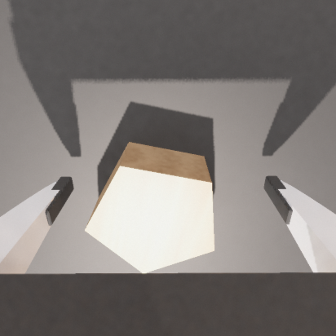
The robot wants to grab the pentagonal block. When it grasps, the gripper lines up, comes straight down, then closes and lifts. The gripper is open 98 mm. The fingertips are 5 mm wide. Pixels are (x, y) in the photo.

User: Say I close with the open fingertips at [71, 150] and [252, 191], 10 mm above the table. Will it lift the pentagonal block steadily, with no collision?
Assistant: Yes.
